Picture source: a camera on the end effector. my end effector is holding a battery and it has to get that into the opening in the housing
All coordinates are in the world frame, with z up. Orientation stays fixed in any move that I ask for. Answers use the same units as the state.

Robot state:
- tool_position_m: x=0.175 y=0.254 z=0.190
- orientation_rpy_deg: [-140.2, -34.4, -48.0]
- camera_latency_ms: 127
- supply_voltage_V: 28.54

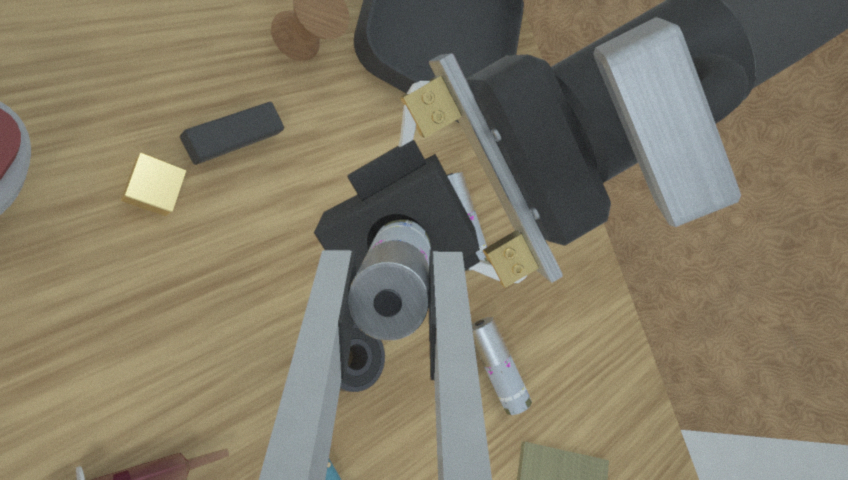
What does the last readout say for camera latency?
127 ms
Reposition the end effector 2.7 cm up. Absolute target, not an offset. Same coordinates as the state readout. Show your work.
Now at x=0.175 y=0.254 z=0.190
Move by x=0.000 y=0.000 z=0.027
x: 0.175 + 0.000 = 0.175
y: 0.254 + 0.000 = 0.254
z: 0.190 + 0.027 = 0.217
Answer: x=0.175 y=0.254 z=0.217
